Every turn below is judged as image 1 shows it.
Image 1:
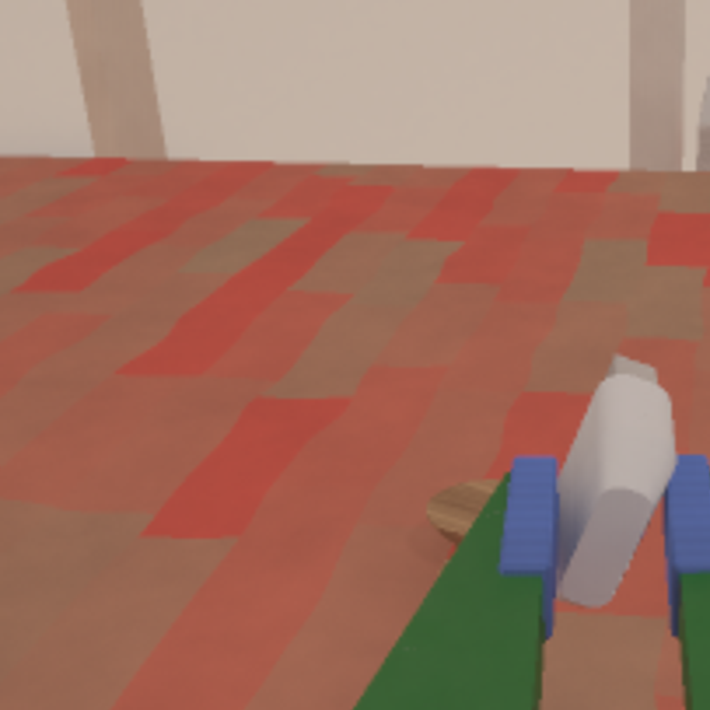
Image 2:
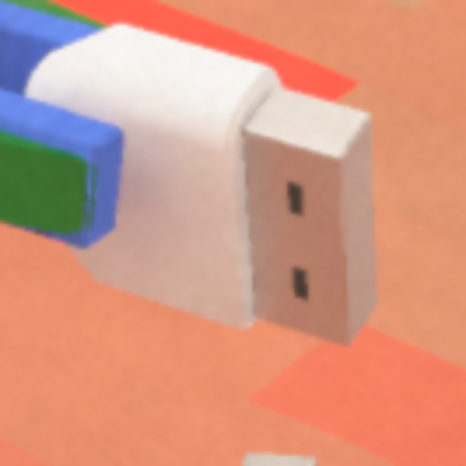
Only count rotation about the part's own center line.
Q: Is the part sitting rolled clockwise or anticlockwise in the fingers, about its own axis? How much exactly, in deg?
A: clockwise, 22°

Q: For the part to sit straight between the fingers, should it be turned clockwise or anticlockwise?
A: anticlockwise
